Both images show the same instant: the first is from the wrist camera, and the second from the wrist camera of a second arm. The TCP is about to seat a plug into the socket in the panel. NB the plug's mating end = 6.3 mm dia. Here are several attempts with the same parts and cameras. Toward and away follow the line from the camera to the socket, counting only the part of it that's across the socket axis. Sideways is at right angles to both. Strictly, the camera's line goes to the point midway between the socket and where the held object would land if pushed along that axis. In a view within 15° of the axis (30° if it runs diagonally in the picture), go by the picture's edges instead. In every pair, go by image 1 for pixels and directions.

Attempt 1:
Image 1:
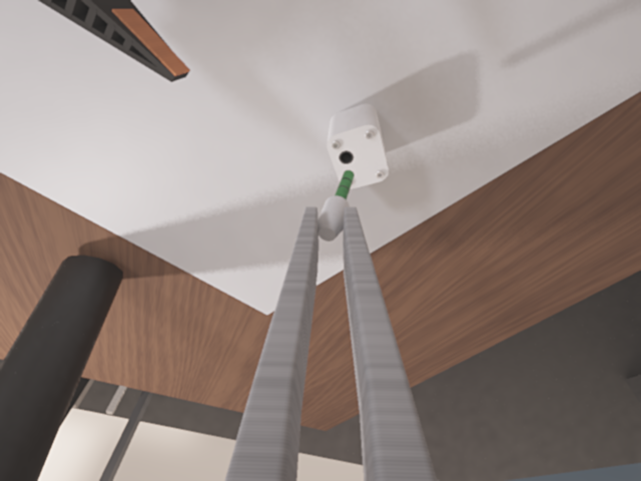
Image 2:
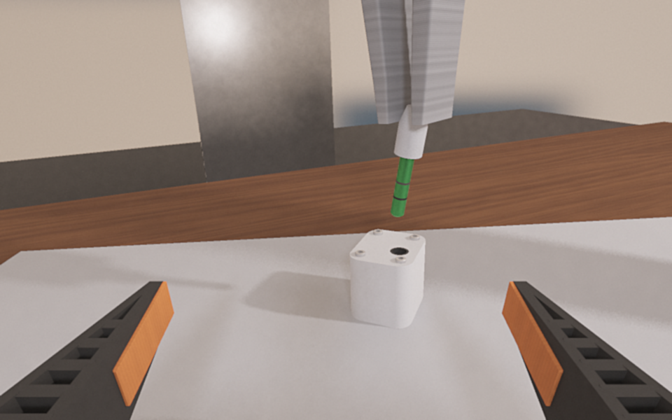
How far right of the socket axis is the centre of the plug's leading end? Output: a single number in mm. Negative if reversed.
1.9
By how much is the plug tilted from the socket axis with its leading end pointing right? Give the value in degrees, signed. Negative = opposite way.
10
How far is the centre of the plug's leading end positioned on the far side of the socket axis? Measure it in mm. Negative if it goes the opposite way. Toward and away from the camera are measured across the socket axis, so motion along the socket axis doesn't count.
0.2
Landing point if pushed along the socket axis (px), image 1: (349,157)
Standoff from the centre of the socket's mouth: 18.1 mm

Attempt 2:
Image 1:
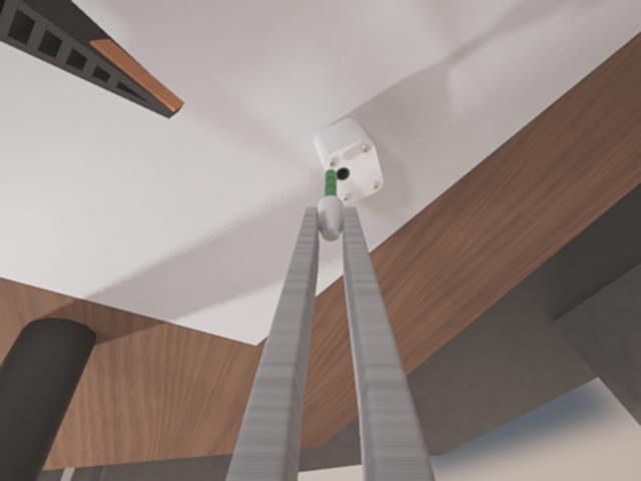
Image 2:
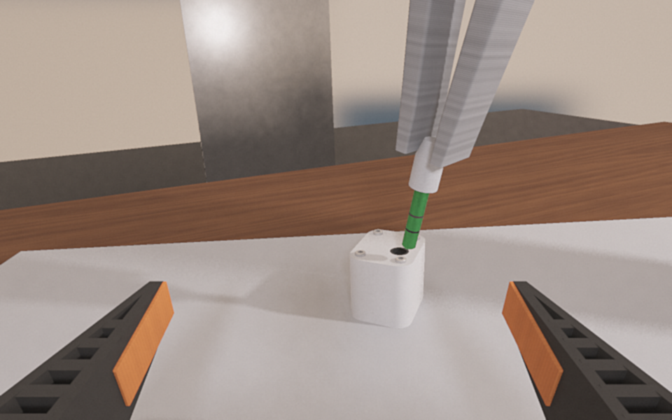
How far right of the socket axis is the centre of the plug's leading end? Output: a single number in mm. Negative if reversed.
-5.9
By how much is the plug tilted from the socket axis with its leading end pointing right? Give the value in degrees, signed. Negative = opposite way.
11
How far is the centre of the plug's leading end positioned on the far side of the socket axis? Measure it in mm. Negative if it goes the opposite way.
-8.2
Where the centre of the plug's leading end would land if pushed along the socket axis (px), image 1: (328,167)
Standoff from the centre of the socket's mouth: 6.8 mm

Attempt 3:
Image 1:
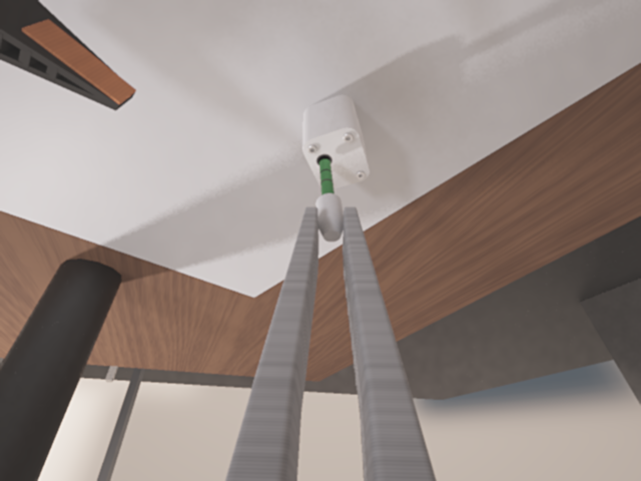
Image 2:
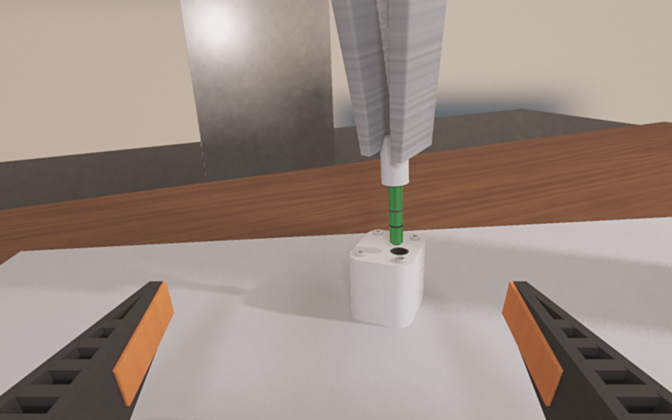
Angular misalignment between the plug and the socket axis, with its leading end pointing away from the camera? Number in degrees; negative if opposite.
1
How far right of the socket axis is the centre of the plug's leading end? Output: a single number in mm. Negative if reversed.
0.2
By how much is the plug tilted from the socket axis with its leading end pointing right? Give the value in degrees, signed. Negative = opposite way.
-2
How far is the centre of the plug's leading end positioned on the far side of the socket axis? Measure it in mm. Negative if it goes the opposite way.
-2.2
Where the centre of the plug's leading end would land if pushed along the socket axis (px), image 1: (324,157)
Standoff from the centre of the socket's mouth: 4.9 mm

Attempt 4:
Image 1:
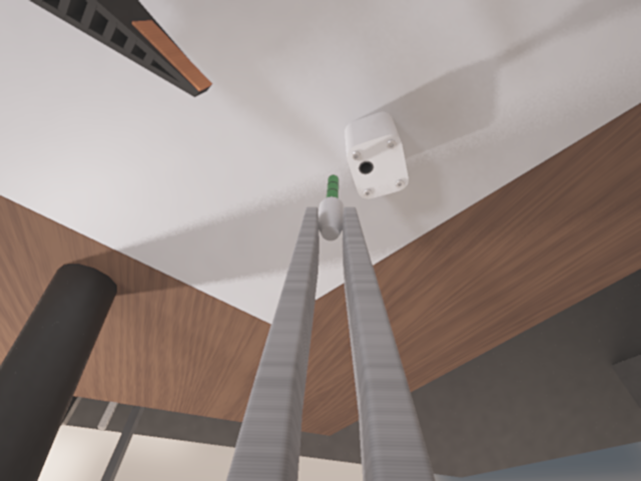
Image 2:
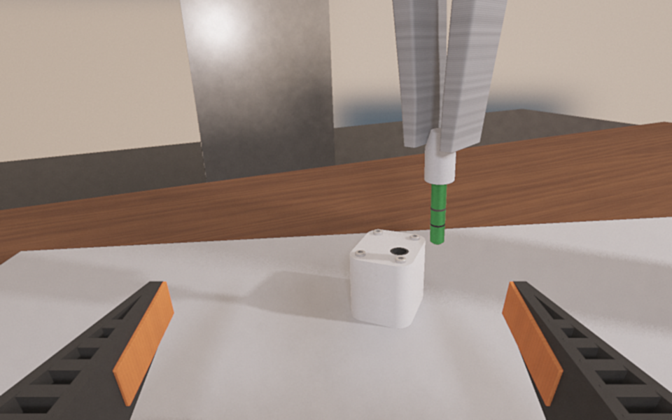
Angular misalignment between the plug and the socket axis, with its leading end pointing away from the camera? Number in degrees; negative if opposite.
5
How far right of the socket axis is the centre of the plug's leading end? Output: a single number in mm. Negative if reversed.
-18.9
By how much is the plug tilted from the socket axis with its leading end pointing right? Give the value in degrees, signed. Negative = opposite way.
1
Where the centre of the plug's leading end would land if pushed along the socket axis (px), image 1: (333,170)
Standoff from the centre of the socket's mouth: 9.5 mm

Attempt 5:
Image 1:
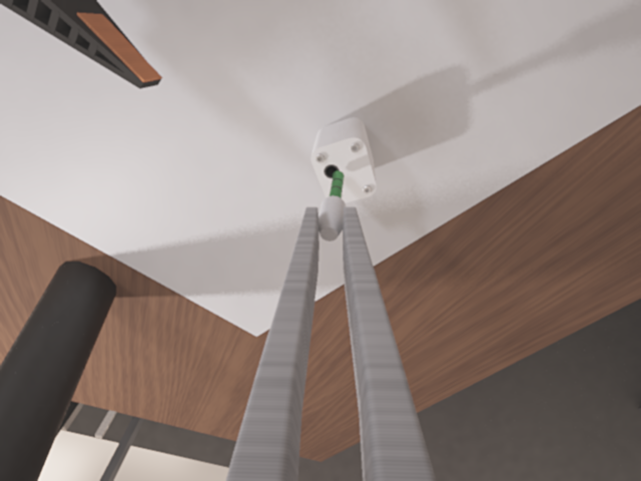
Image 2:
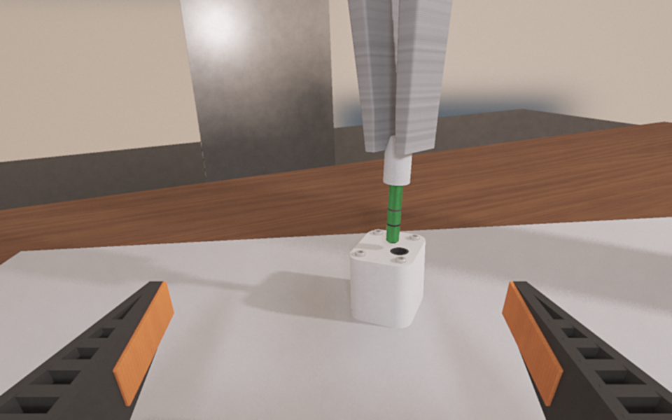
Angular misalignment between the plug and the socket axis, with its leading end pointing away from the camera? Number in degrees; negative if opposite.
-2
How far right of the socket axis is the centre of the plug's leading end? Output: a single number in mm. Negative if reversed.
4.2
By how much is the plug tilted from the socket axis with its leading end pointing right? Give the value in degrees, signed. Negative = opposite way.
2
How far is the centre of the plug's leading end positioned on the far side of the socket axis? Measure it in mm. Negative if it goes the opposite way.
-0.4
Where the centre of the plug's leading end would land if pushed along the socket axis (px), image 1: (339,171)
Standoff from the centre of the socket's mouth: 3.8 mm
